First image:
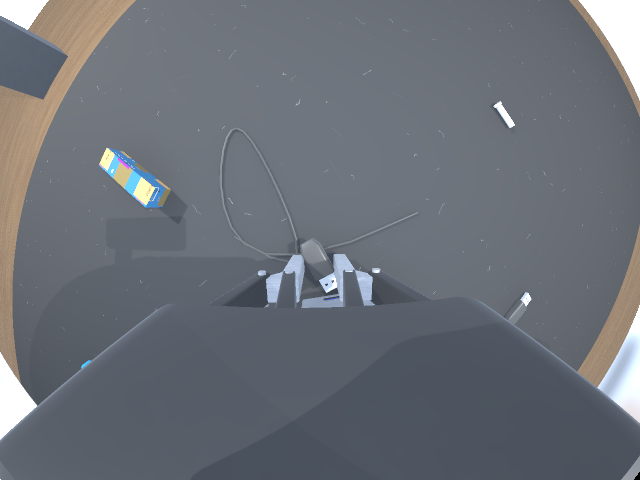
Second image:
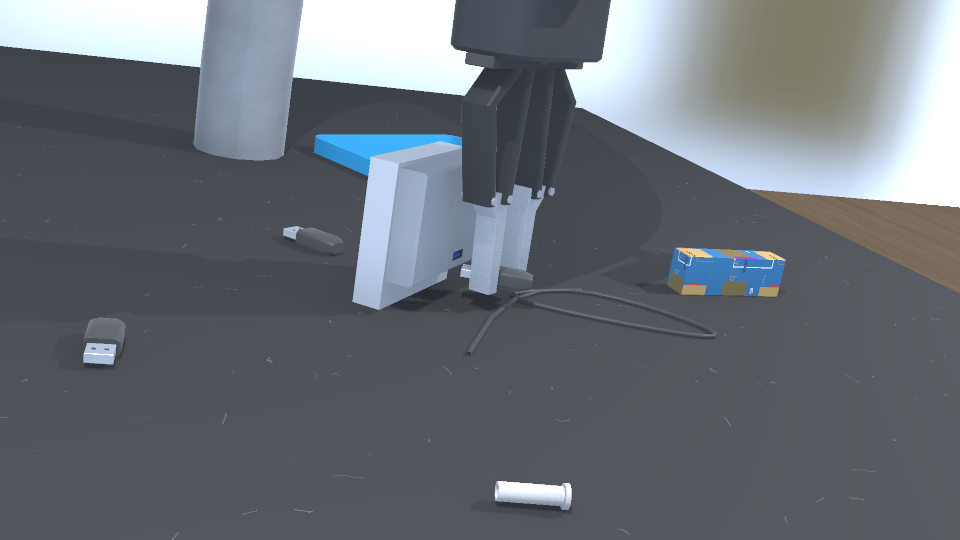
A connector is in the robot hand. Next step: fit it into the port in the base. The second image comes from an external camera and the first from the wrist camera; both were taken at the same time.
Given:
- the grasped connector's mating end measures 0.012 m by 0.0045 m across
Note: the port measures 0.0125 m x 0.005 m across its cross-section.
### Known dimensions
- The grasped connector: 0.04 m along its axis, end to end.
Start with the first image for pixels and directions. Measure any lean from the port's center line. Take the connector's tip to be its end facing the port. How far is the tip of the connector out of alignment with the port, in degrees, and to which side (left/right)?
20 degrees, right
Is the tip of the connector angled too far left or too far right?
Too far right
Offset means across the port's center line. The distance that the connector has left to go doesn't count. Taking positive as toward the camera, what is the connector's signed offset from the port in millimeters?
-8 mm
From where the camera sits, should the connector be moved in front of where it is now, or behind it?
in front
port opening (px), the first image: (332, 298)
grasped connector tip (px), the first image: (333, 288)
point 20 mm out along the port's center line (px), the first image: (328, 272)
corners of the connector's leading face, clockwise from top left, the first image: (326, 291), (340, 283), (340, 285), (326, 293)
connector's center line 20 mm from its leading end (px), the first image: (320, 265)
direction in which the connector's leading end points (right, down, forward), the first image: [0.49, 0.87, 0.09]
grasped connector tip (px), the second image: (461, 270)
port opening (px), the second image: (457, 254)
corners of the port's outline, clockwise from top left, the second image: (453, 252), (463, 248), (461, 256), (452, 261)
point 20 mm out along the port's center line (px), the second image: (489, 263)
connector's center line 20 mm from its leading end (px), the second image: (496, 276)
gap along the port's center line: 5 mm
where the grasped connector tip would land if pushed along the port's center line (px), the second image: (454, 268)
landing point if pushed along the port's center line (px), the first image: (334, 294)
